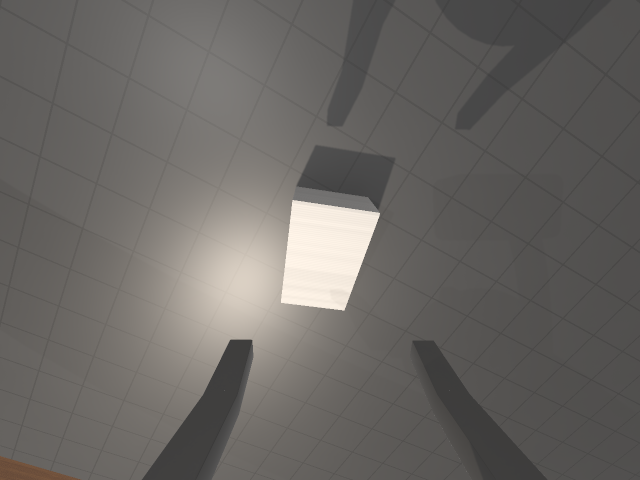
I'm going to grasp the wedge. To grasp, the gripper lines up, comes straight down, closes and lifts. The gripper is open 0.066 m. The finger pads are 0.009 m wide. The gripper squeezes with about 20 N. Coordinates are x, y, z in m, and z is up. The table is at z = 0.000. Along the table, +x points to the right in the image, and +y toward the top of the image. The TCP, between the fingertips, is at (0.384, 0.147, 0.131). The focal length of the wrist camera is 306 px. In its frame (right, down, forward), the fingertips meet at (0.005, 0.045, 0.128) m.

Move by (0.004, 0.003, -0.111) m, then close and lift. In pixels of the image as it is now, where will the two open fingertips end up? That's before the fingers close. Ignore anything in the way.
(284, 243) and (372, 245)

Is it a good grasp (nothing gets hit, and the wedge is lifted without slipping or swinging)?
Yes
